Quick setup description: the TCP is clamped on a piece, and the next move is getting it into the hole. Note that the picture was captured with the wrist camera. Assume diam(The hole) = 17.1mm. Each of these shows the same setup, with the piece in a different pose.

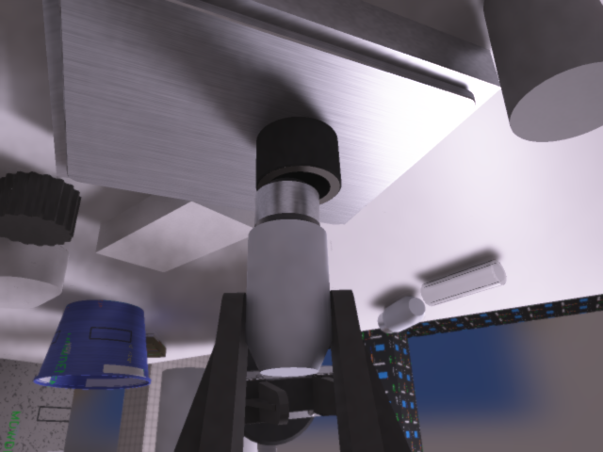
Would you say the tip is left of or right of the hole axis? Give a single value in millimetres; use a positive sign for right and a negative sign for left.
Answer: -3.2
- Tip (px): (287, 189)
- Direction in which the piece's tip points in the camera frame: [-0.03, -0.90, 0.44]

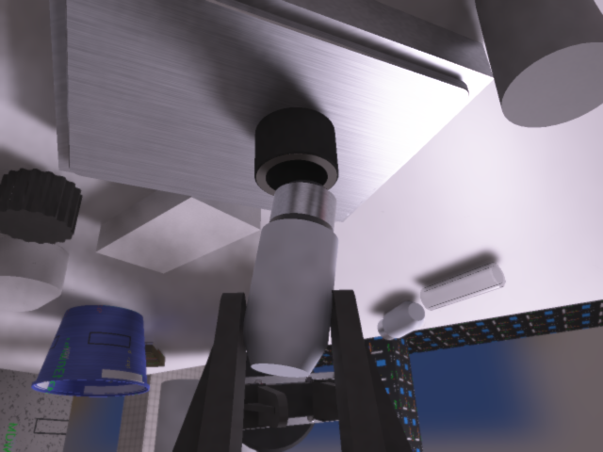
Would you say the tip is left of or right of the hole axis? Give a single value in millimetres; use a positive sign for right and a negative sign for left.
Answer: +2.5
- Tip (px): (306, 192)
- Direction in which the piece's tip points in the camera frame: [0.13, -0.87, 0.47]

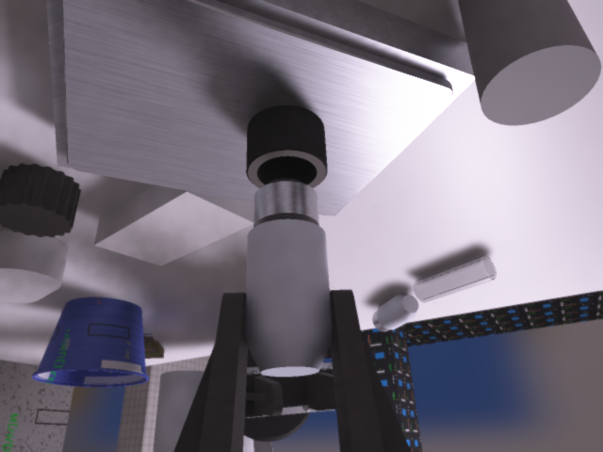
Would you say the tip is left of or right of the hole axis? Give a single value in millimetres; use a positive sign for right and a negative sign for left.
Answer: -0.5
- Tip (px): (285, 190)
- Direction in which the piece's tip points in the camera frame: [-0.04, -0.89, 0.45]

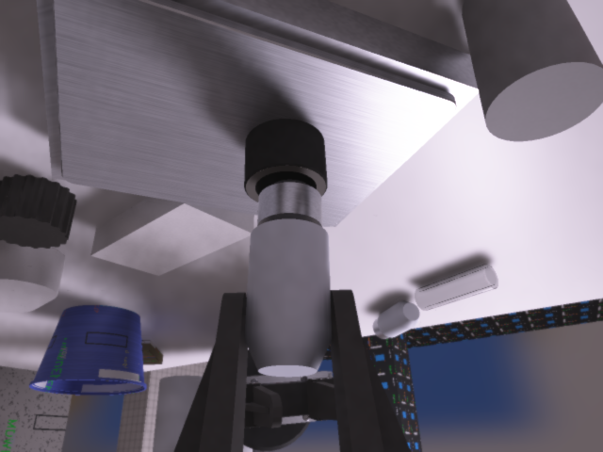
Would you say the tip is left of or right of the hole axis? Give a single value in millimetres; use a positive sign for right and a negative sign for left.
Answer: +1.1
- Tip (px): (290, 192)
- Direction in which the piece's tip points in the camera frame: [0.00, -0.88, 0.48]

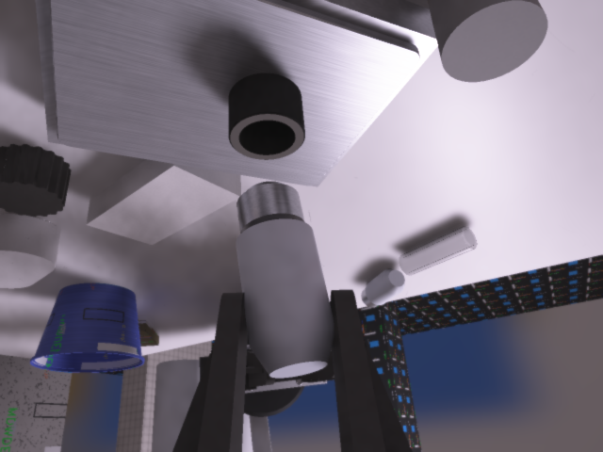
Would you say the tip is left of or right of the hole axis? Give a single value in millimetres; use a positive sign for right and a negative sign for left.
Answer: -1.0
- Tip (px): (266, 194)
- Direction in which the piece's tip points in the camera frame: [-0.19, -0.86, 0.48]

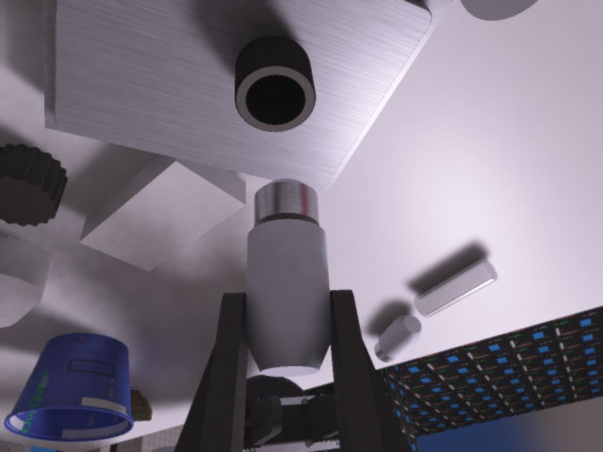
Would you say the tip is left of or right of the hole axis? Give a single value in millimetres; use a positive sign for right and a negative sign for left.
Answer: +0.7
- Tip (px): (285, 190)
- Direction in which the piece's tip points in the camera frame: [-0.04, -0.89, 0.46]

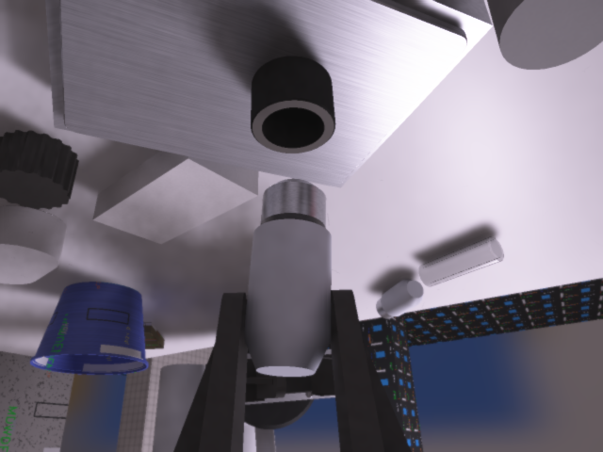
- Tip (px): (295, 190)
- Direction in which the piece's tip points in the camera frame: [0.03, -0.89, 0.46]

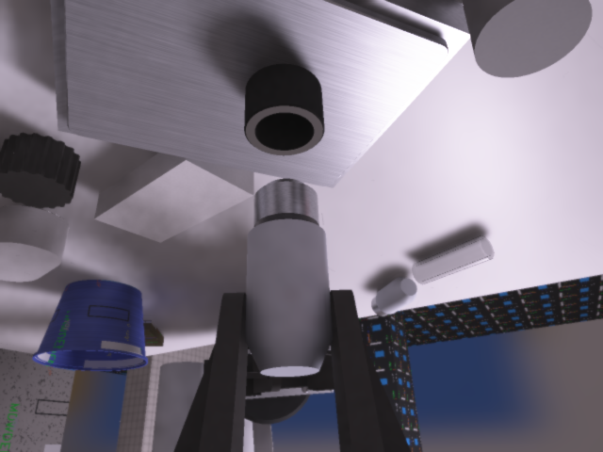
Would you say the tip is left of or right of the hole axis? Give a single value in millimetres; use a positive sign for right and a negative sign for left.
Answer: 0.0
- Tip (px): (285, 190)
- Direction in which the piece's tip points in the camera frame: [-0.04, -0.89, 0.46]
